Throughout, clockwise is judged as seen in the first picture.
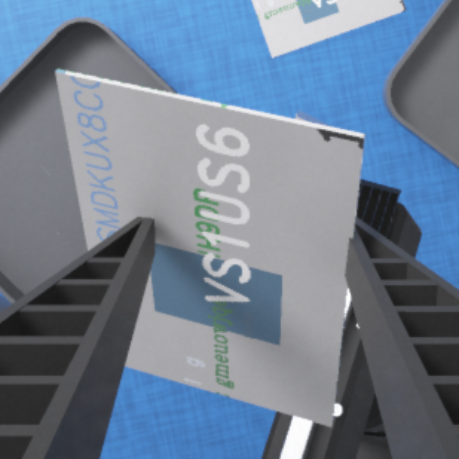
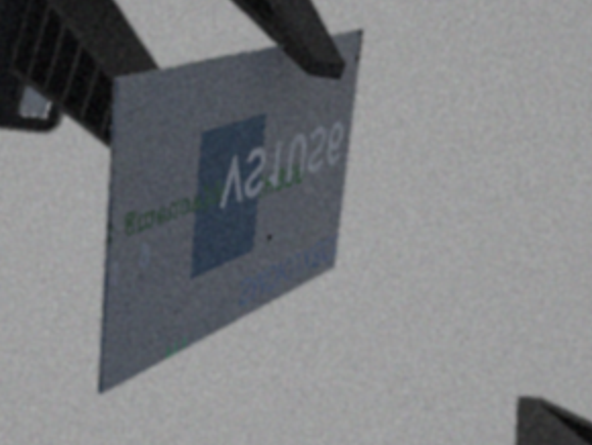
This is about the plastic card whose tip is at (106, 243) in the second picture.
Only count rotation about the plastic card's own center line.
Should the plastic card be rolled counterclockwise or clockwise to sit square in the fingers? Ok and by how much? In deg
Counterclockwise, 18 degrees

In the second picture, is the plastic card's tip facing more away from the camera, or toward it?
Toward
